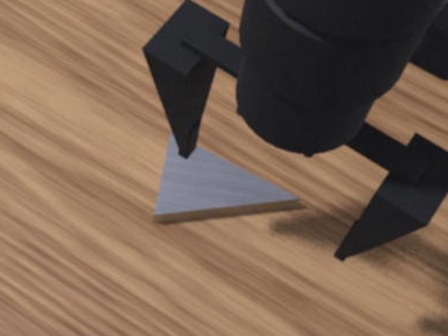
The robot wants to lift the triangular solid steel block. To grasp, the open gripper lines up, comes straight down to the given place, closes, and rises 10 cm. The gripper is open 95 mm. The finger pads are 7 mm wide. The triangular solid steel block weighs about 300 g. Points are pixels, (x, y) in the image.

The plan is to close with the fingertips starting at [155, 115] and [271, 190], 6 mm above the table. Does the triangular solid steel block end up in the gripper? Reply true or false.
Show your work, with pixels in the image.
Way in: a finger hits the triangular solid steel block at [270, 191].
Answer: false
